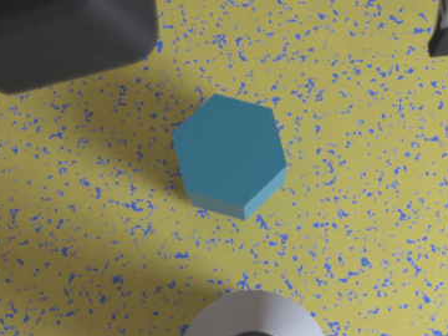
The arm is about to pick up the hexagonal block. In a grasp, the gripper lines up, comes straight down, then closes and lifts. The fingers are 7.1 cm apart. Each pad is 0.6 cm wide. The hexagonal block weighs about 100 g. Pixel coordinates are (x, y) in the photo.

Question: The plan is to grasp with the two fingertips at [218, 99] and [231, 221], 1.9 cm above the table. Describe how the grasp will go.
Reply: It's held firmly, and lifts cleanly.
